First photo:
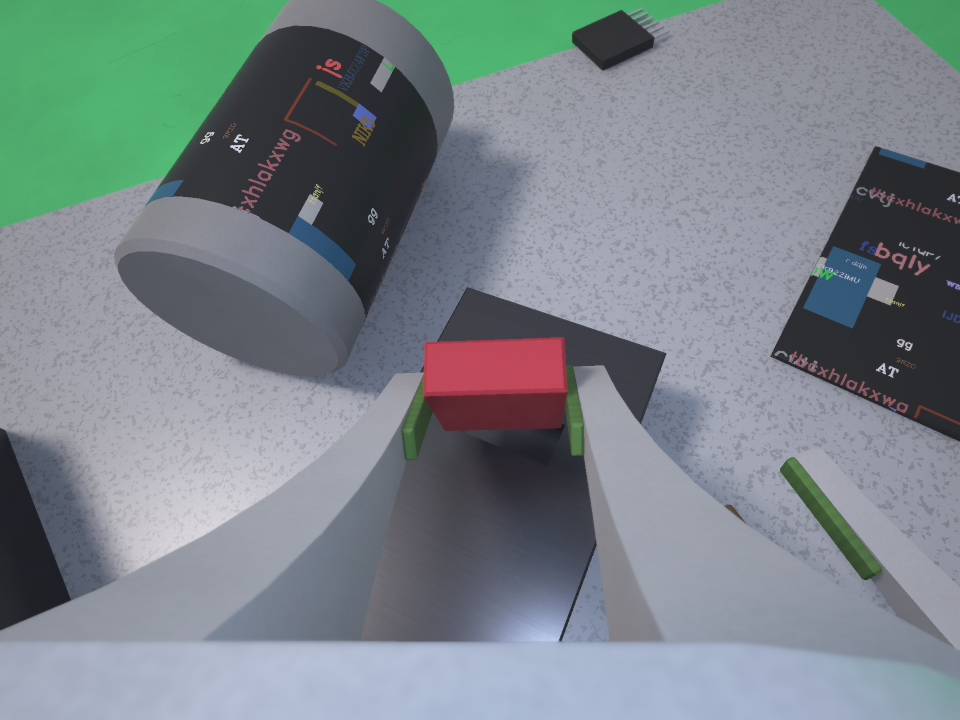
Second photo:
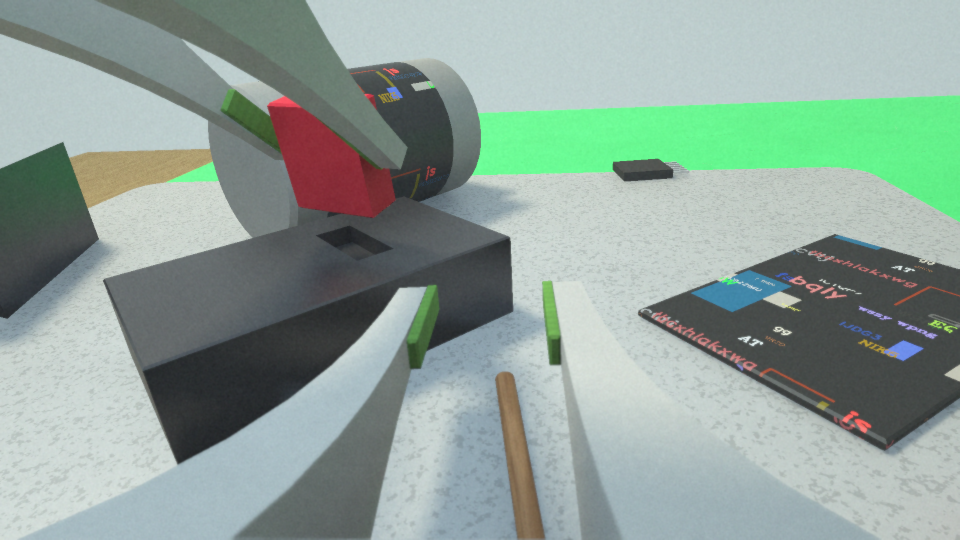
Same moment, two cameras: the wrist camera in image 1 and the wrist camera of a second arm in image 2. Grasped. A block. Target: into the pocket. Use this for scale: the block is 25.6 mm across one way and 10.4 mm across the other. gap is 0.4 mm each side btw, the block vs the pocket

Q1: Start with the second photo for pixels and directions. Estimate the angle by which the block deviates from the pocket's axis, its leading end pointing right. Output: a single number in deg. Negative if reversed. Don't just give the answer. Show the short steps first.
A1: Leading end at (346, 205)
20 mm back along its center line: (328, 134)
If it were straight, that would be at (334, 131)
The difference has a component of 6.7 px left
At about 3.98 px/mm, that's 6.7 / 3.98 = 1.7 mm
Its tail end leans asin(1.7 / 20) = 5° that way, so its leading end points right
Final answer: 5

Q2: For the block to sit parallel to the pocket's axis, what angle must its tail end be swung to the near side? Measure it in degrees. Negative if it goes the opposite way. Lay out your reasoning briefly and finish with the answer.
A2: Leading end at (346, 205)
20 mm back along its center line: (328, 134)
If it were straight, that would be at (334, 131)
The difference has a component of 1.7 px to the near side
At about 0.7 px/mm, that's 1.7 / 0.7 = 2.4 mm
Its tail end leans asin(2.4 / 20) = 7° that way, so its leading end points to the far side
Final answer: -7

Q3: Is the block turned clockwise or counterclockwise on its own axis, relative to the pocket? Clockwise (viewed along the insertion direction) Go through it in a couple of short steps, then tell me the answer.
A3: Across its leading end, its midline runs from (312, 200) to (383, 210)
Matched to the pocket, that would run from (327, 193) to (368, 218)
So it's rolled about 25° counterclockwise
Final answer: counterclockwise
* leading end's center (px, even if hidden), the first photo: (502, 407)
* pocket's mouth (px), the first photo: (505, 425)
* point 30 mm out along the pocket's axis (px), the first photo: (495, 368)
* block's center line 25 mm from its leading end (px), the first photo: (495, 372)
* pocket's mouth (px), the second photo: (353, 241)
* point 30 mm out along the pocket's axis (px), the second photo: (335, 134)
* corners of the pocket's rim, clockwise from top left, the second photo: (315, 235), (349, 225), (394, 248), (357, 260)
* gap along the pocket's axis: 10.8 mm
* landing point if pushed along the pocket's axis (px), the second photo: (353, 241)
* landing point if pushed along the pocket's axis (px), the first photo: (505, 425)
